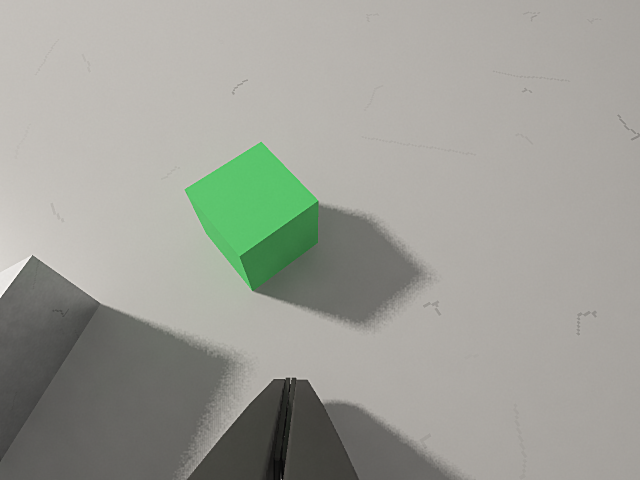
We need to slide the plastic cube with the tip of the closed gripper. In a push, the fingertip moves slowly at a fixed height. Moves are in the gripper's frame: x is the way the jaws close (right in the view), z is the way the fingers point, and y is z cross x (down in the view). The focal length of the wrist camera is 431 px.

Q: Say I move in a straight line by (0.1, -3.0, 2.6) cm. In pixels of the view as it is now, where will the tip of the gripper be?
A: (300, 236)

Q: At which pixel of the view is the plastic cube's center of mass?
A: (256, 218)

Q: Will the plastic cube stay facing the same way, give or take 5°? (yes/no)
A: no
